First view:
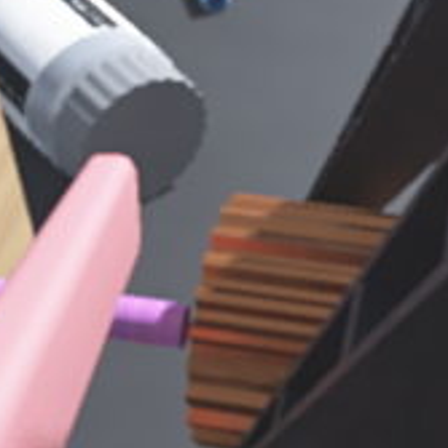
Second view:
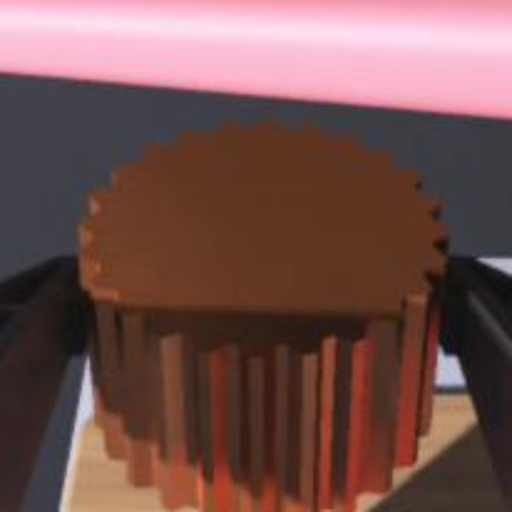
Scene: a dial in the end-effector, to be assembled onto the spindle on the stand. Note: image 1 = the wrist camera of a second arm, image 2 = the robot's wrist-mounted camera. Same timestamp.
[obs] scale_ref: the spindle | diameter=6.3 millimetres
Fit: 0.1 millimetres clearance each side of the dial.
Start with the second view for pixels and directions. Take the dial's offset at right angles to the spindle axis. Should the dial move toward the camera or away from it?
away
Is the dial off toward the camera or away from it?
toward
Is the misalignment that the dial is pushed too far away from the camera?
No
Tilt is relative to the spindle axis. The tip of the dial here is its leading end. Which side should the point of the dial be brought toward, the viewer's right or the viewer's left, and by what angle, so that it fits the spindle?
The viewer's right, 1.7°
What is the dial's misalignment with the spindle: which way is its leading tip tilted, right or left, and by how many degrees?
Left, 1.7 degrees
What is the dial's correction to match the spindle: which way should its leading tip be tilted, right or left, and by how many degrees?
Right, 1.7 degrees
